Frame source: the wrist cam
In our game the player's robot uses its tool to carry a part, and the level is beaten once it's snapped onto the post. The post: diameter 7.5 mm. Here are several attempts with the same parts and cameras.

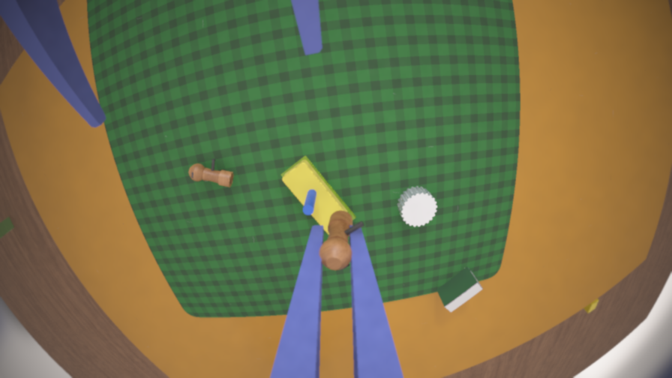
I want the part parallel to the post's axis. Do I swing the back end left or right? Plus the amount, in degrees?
5.1° right
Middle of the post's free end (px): (308, 210)
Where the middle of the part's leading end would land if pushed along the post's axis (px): (340, 196)
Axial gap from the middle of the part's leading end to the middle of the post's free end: 3.78 cm

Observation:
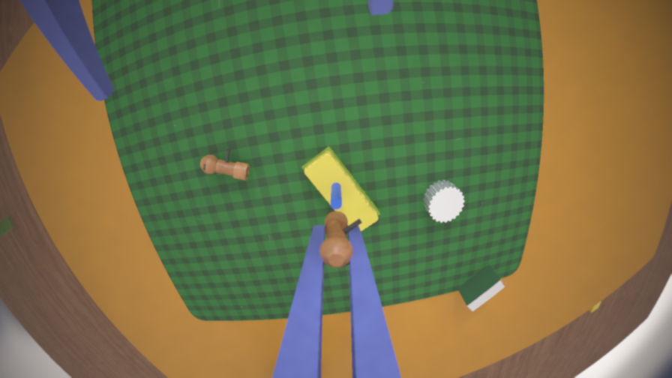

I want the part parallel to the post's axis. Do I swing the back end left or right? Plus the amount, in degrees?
0.0°
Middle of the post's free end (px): (336, 204)
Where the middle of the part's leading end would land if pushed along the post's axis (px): (336, 204)
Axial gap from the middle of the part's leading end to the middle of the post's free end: 2.50 cm

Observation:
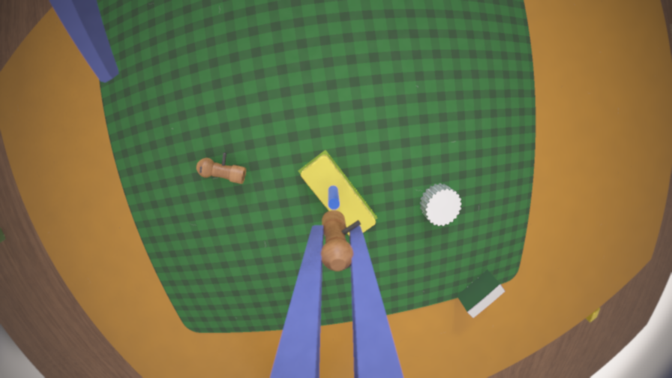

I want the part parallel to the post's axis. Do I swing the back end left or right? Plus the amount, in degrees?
1.5° left
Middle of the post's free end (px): (333, 204)
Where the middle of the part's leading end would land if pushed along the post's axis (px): (332, 206)
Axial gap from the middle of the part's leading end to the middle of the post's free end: 2.35 cm

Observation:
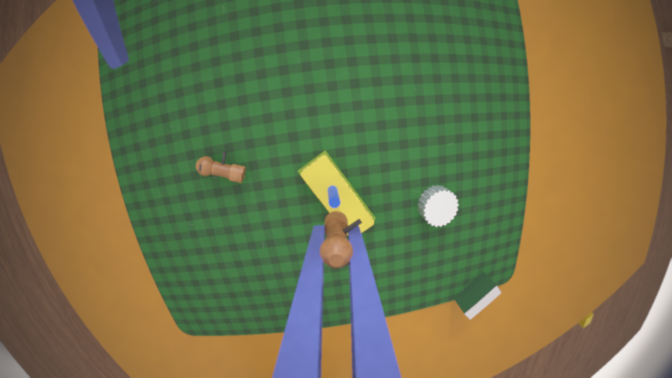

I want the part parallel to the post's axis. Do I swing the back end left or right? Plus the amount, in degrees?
3.8° right
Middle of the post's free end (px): (334, 202)
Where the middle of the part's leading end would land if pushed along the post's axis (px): (334, 208)
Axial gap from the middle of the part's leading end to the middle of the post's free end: 2.47 cm

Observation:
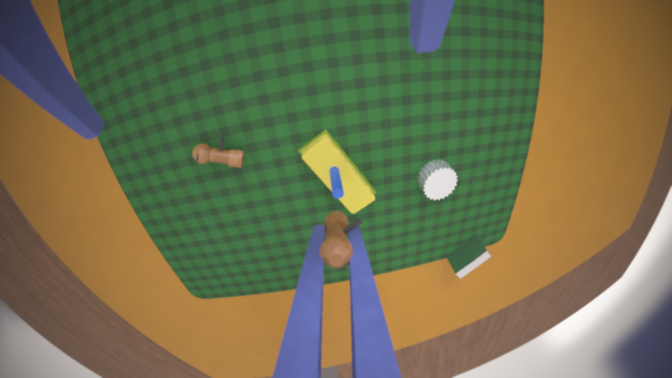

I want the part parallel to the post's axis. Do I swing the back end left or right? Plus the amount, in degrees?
3.3° right
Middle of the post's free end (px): (338, 193)
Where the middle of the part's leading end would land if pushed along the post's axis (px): (332, 194)
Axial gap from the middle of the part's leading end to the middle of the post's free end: 2.93 cm

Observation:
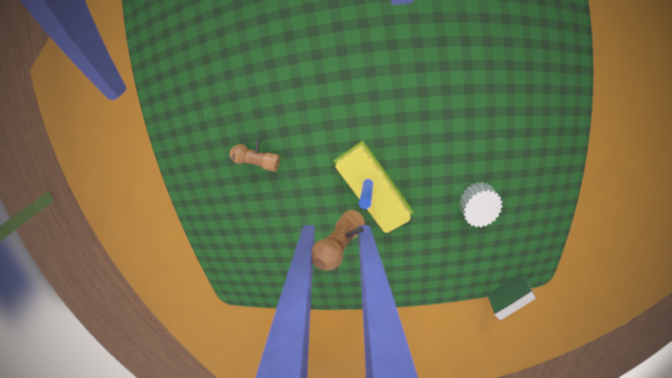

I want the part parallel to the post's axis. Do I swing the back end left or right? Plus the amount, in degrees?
16.3° right
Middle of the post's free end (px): (365, 203)
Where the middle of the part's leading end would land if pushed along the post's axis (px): (357, 204)
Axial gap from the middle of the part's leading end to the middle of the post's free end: 1.89 cm
